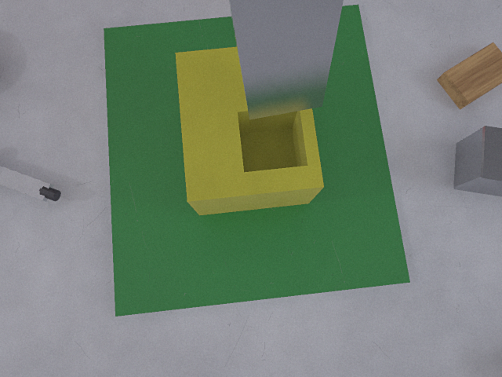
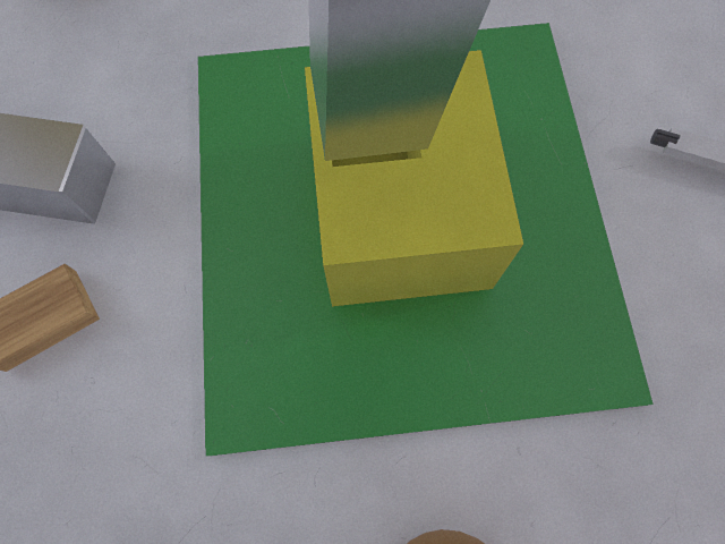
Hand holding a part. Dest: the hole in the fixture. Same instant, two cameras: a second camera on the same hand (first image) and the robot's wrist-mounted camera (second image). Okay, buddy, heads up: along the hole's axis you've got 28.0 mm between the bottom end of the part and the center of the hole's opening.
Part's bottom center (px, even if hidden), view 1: [279, 82]
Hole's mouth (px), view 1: [272, 138]
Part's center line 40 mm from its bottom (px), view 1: [278, 10]
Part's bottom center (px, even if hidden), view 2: [368, 109]
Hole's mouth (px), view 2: [372, 123]
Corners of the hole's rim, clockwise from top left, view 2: [324, 91], [409, 83], [421, 157], [332, 166]
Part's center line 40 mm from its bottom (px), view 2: [384, 13]
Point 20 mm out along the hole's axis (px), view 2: [372, 85]
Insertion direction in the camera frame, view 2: [0.01, 0.33, 0.94]
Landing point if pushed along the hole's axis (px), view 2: [368, 160]
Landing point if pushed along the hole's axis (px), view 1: [274, 110]
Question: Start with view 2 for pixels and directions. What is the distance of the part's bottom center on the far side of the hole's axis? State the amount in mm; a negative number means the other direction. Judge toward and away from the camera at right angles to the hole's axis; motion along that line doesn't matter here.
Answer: -13.9
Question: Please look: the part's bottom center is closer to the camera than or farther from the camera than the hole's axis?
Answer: Closer
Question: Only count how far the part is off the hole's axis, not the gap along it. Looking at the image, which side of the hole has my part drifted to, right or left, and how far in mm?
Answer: Left, 1.2 mm
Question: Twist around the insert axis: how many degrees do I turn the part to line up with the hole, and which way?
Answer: 3°, clockwise
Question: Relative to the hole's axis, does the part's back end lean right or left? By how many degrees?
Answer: Right, 5°
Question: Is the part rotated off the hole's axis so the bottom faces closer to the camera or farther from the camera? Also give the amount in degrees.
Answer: Farther, 6°
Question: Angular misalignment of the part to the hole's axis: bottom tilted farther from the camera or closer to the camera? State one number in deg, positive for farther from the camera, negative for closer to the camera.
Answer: 6
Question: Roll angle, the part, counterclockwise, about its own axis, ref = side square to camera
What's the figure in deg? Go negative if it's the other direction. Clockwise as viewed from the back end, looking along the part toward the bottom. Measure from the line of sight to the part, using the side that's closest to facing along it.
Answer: 18
